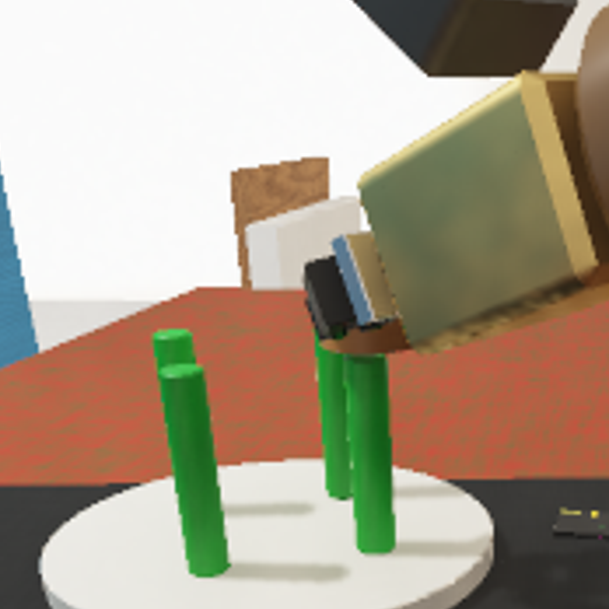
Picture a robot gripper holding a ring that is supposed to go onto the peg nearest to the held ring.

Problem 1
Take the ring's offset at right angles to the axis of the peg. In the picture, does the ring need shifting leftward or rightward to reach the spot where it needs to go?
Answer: It needs shifting leftward.
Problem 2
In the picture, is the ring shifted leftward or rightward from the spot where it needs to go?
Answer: It's shifted rightward.
